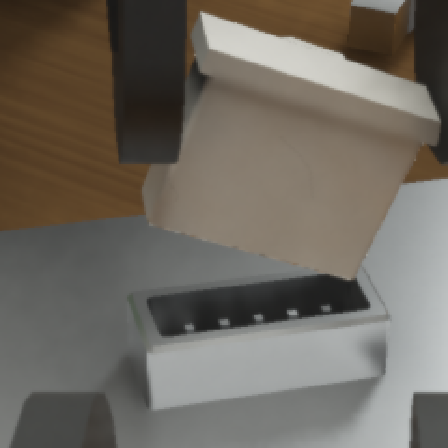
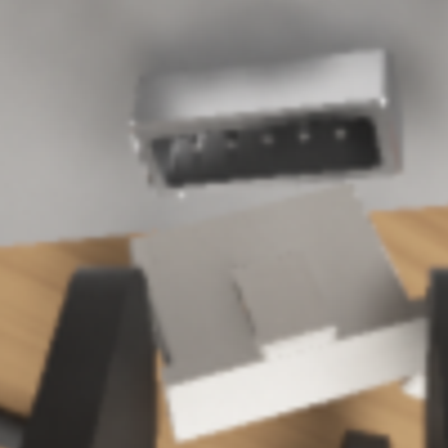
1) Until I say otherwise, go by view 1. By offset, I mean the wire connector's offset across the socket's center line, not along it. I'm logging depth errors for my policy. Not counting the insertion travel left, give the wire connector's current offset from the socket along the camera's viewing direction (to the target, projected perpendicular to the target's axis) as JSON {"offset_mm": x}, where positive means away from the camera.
{"offset_mm": -1.4}

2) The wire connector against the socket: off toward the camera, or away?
toward the camera

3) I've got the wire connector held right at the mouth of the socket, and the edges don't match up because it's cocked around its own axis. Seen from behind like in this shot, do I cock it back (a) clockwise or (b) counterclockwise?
b

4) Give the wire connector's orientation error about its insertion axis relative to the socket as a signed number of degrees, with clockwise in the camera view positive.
7.8°

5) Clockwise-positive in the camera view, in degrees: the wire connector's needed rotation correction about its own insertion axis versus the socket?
-7.8°

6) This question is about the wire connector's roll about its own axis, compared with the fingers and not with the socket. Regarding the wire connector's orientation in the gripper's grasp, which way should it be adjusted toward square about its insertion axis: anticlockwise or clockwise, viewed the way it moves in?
Clockwise

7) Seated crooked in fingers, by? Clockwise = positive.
-1.6°

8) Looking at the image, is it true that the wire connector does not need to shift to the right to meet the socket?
No

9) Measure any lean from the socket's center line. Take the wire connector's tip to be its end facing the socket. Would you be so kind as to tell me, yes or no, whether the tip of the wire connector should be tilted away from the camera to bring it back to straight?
Yes

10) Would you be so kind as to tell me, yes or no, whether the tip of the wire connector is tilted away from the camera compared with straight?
No

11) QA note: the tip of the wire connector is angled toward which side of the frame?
Left

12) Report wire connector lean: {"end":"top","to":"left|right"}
{"end":"top","to":"right"}

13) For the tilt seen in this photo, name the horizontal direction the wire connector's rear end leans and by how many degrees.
Right, 20.1°
